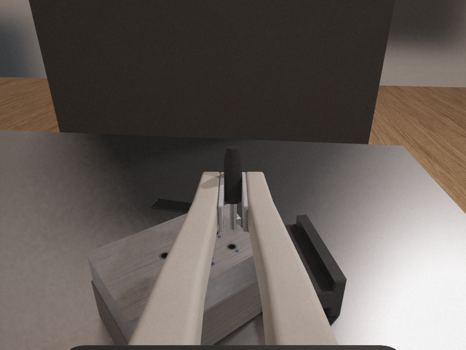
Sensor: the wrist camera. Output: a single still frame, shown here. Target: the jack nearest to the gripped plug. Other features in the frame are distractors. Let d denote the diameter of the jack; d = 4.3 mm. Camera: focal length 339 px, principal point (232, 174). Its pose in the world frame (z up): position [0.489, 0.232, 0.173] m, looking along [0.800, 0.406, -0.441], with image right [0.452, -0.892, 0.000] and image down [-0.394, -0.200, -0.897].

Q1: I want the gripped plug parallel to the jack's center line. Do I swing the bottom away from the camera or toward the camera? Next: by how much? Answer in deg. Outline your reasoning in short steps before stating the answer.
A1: If it were straight, the gripped plug would be seen about 55° from end-on
It's seen about 56° from end-on
Its top leans 56 - 55 = 1° away from the camera, so its bottom points toward the camera
So: away, 1°
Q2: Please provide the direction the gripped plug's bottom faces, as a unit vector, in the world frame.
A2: [-0.02, -0.01, -1.00]
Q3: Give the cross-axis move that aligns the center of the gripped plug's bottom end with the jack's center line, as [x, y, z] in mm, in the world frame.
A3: [2.4, 2.0, 0.0]
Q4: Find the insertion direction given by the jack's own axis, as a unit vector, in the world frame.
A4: [0.00, 0.00, -1.00]
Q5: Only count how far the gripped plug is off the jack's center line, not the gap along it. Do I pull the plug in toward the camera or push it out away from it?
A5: Push it out away from the camera, 3.1 mm.
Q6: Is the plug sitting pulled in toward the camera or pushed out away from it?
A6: Pulled in toward the camera, 3.1 mm.
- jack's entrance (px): (231, 246)
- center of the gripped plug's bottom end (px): (233, 228)
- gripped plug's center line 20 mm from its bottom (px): (233, 196)
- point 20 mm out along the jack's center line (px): (231, 217)
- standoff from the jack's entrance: 14.6 mm
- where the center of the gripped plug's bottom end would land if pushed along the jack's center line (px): (233, 250)
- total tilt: 2°
